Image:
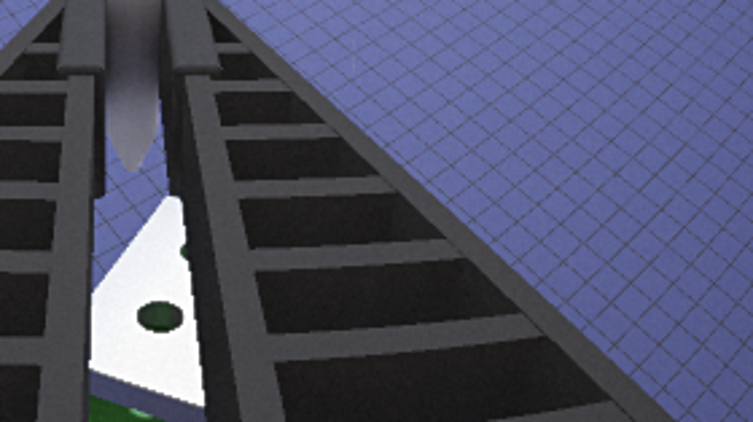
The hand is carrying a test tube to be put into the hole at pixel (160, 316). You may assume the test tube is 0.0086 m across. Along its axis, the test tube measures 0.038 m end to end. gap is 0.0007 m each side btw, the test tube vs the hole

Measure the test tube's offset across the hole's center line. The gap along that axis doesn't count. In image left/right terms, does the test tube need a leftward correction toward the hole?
No
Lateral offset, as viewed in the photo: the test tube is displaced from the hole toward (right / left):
Left
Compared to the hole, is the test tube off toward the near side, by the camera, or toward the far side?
Toward the near side, 7.7 mm.
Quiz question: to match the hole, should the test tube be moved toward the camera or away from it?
Away from it
